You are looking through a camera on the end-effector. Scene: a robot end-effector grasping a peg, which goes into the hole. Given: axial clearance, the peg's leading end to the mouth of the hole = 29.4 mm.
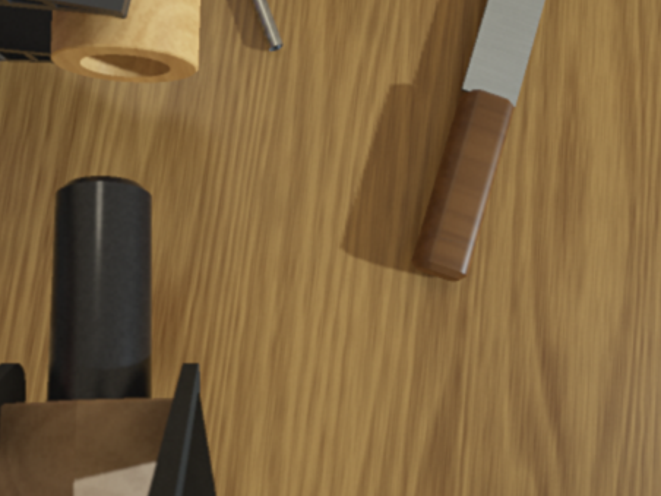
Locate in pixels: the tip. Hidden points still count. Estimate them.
(104, 188)

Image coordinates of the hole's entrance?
(125, 66)

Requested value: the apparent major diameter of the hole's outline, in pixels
90 px

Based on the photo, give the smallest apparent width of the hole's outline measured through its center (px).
21 px

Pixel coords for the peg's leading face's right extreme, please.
(142, 189)

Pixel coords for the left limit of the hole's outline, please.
(80, 62)

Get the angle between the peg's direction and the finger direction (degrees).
65°

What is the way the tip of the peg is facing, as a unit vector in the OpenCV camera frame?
[-0.04, -0.96, 0.26]

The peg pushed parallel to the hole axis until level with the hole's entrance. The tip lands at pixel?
(109, 53)

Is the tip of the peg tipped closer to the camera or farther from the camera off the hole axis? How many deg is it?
farther, 15°

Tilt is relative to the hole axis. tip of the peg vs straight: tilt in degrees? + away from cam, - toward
+15°

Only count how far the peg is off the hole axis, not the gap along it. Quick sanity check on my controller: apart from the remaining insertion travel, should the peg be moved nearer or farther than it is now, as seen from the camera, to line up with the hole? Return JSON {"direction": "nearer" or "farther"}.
{"direction": "farther"}

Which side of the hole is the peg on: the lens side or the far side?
the lens side

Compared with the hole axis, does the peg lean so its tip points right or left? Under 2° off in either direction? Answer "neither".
neither

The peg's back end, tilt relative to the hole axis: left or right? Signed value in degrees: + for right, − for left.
1

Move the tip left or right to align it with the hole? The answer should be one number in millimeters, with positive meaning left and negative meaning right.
-3.8

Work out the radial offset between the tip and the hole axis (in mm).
10.9 mm
